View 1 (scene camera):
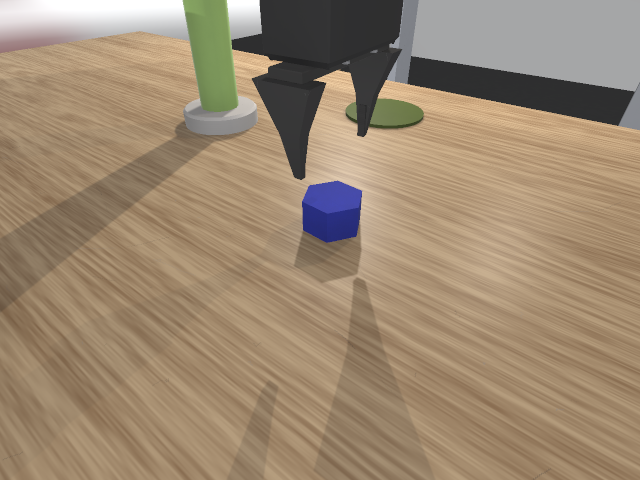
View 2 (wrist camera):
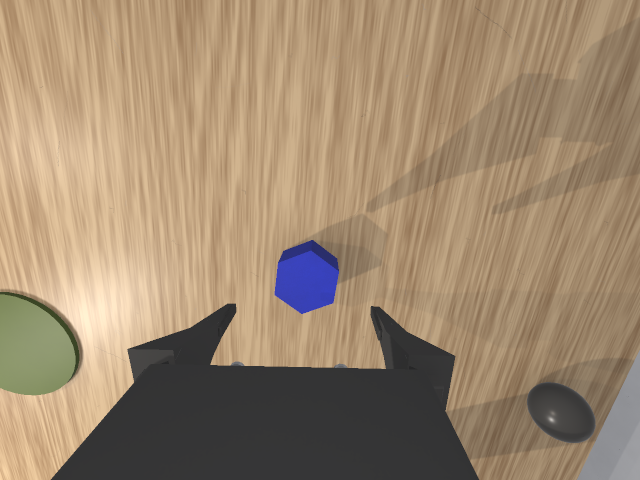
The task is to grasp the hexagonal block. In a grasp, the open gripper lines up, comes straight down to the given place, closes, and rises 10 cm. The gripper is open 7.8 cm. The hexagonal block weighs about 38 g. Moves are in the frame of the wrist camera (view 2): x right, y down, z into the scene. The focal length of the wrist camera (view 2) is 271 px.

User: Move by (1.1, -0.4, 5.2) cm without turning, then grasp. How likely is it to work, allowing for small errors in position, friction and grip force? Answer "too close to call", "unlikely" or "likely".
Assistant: too close to call

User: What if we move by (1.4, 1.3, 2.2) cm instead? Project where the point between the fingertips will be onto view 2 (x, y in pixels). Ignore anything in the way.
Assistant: (326, 320)

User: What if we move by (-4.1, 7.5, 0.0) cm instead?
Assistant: (232, 436)

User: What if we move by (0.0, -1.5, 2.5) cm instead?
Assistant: (305, 277)
